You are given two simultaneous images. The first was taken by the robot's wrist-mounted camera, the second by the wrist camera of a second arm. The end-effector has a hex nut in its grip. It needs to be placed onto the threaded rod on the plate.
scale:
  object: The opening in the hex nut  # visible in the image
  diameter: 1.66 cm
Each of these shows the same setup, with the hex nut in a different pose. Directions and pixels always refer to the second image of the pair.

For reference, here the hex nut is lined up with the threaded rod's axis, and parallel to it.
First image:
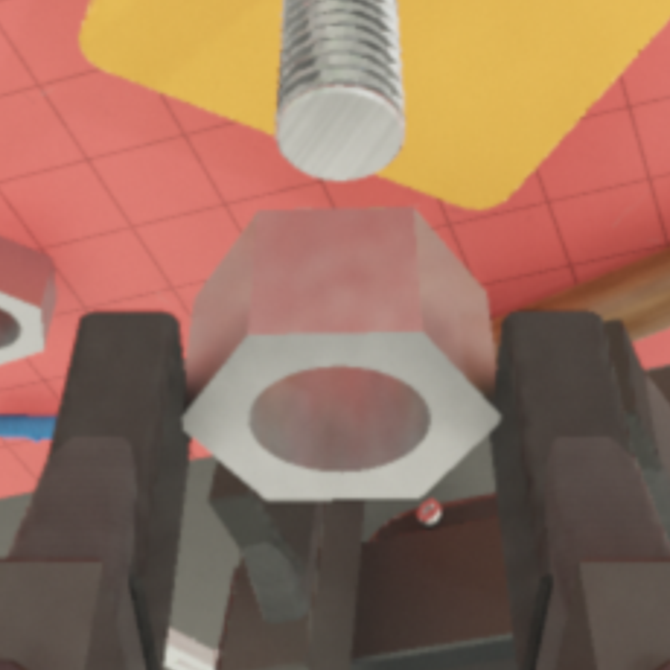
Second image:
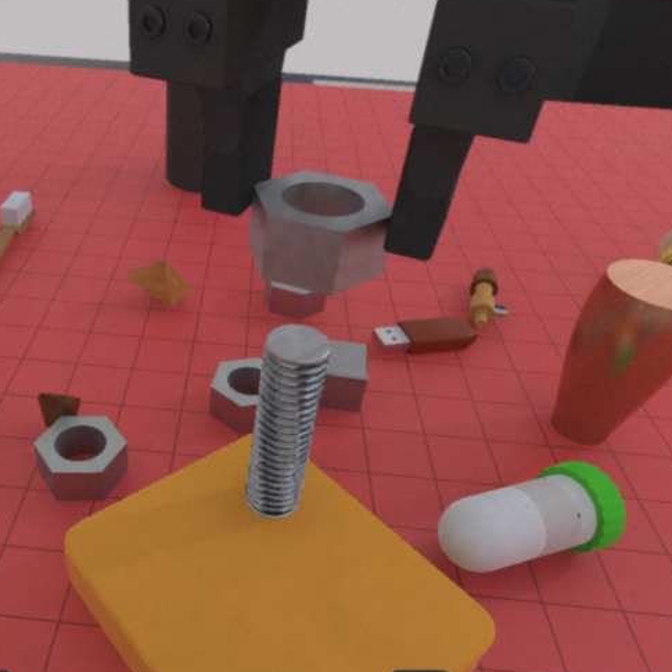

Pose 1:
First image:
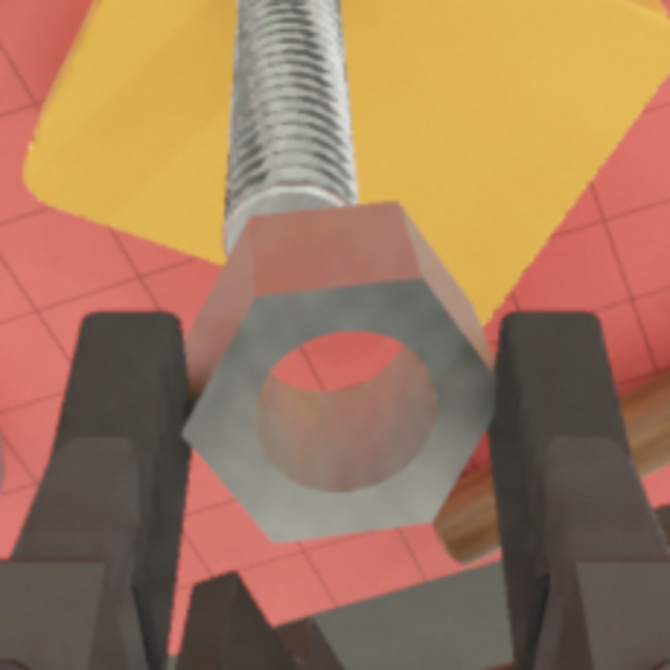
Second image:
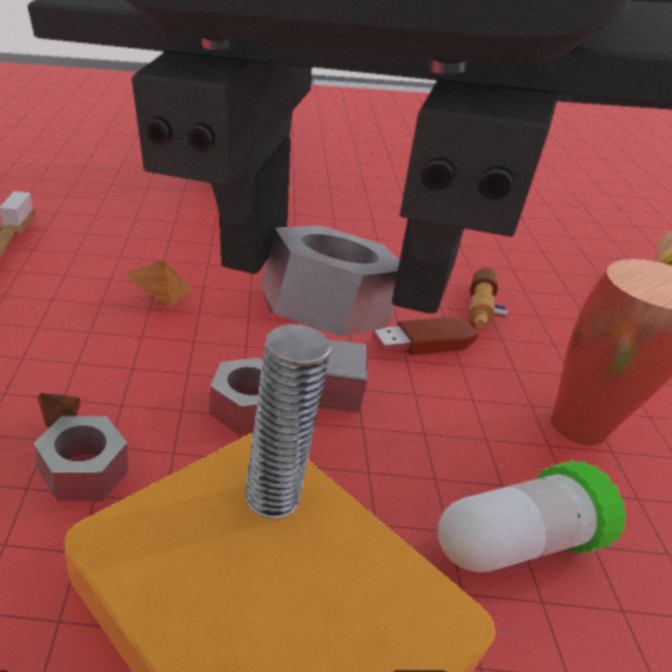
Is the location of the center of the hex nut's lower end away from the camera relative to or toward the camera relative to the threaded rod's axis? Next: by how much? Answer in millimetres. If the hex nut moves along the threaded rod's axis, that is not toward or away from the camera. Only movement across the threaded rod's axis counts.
1 mm toward
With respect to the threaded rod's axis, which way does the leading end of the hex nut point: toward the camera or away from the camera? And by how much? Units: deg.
10 degrees toward
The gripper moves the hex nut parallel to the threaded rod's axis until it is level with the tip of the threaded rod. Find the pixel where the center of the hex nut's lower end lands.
(314,346)
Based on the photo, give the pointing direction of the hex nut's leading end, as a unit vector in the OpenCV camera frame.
[-0.19, 0.83, 0.53]

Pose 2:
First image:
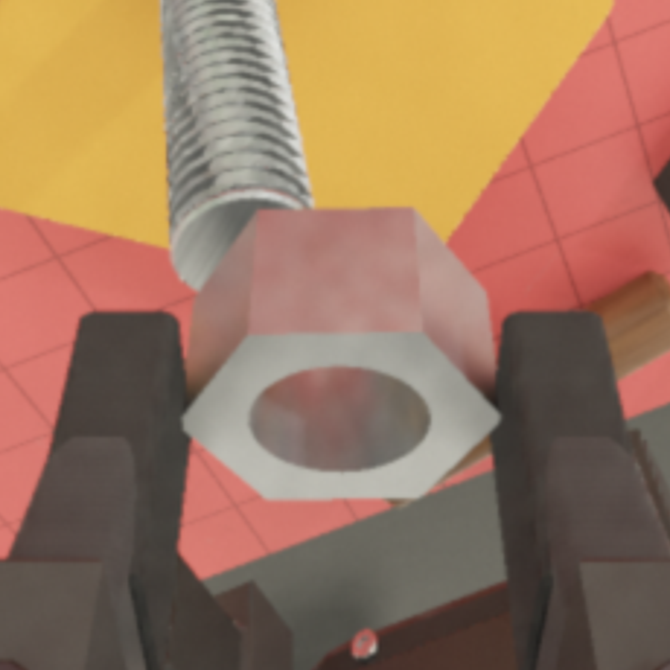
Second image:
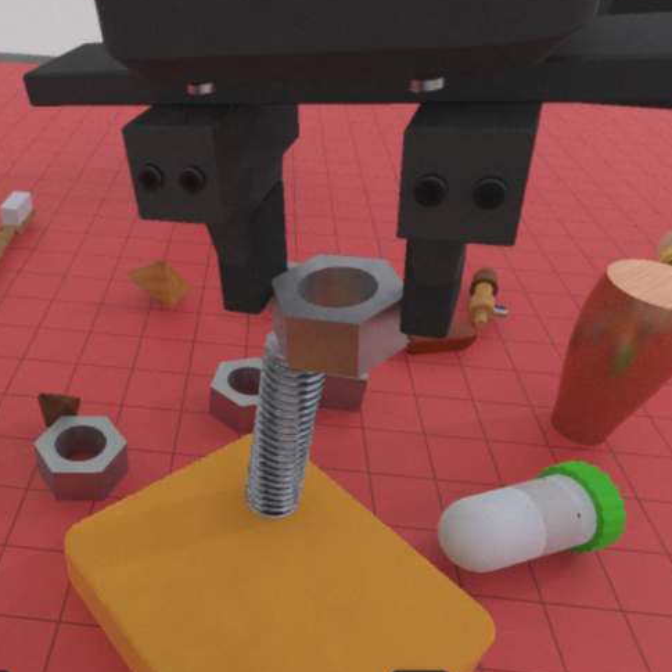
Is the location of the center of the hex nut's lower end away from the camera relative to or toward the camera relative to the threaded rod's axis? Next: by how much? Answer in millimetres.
4 mm toward
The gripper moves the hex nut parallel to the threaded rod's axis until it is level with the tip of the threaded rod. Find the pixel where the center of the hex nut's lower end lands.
(333,357)
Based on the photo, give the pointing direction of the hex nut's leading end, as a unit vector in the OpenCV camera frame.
[0.13, 0.75, 0.65]

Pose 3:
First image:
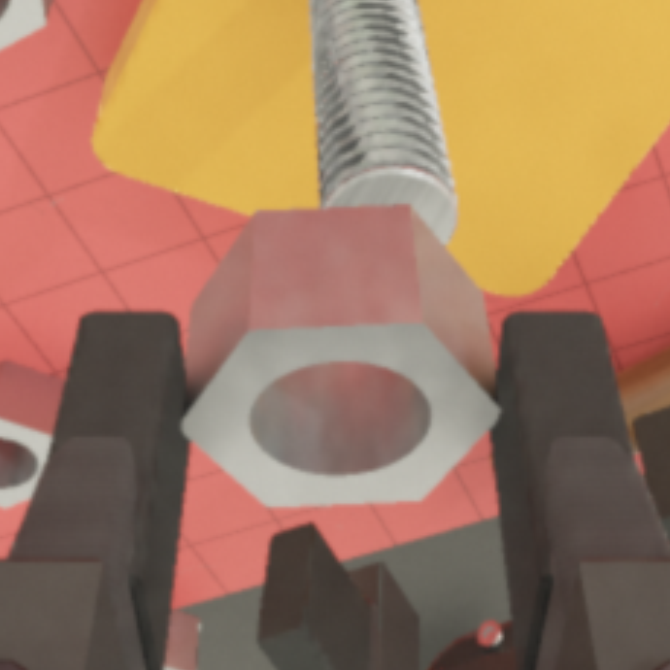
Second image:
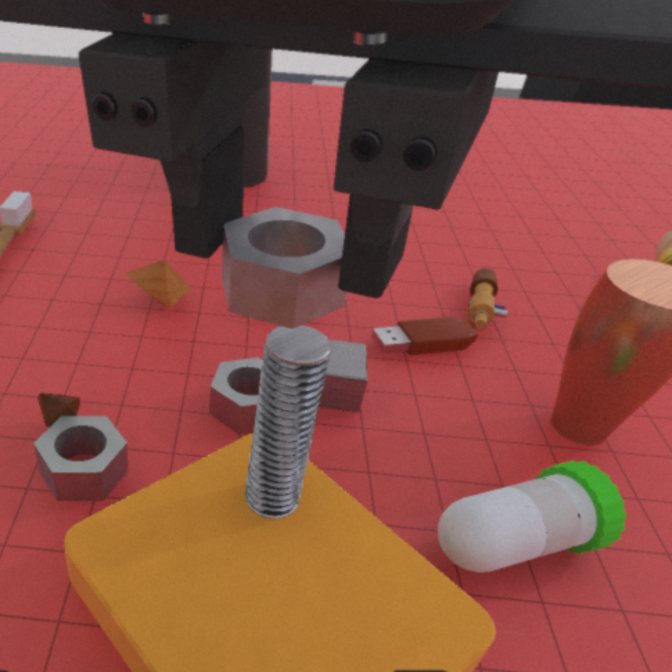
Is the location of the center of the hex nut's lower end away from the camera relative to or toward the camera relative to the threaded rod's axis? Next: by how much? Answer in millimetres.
3 mm away
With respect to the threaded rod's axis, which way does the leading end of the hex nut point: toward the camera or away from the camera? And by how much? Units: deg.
2 degrees away
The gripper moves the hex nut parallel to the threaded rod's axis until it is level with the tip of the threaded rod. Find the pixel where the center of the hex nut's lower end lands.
(275,331)
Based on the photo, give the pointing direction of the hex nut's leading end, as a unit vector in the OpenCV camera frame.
[0.00, 0.74, 0.68]

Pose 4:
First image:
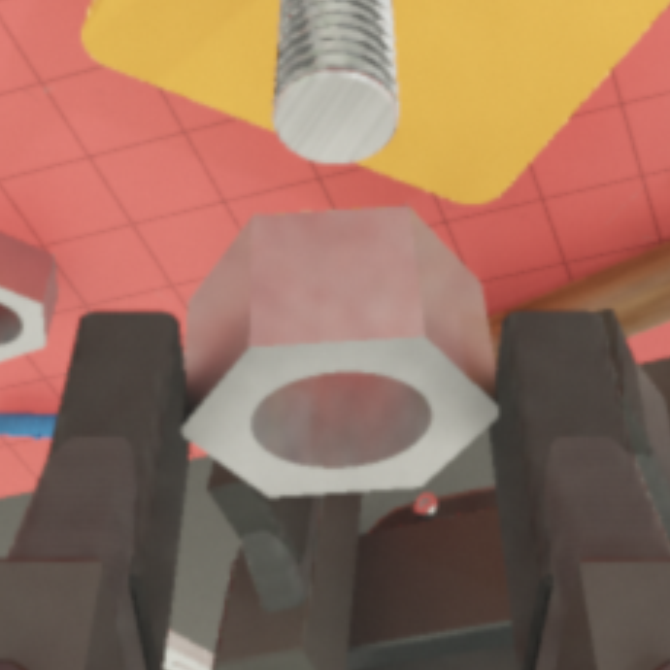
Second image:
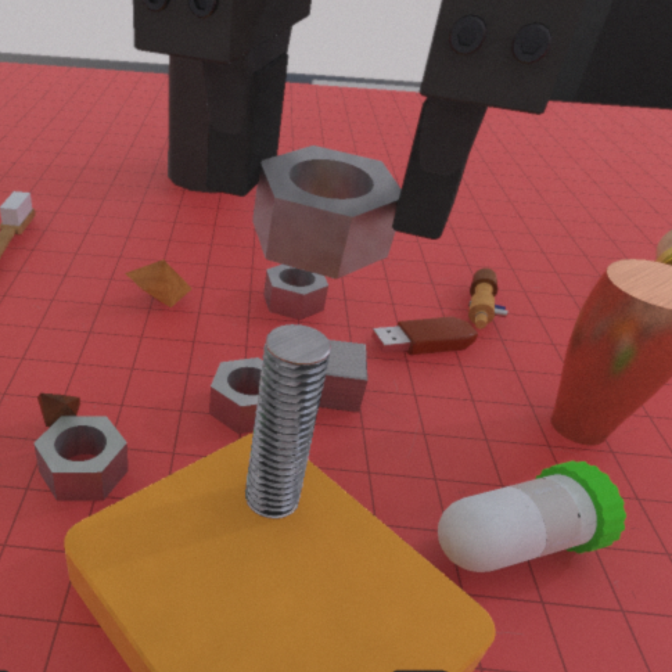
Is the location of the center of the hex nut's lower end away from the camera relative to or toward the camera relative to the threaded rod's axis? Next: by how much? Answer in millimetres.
2 mm away
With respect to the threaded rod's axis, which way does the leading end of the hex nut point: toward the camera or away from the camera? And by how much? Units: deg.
4 degrees away
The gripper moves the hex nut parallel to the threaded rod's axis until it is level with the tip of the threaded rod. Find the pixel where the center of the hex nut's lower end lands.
(300,338)
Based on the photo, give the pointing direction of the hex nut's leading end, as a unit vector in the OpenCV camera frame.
[-0.06, 0.70, 0.71]
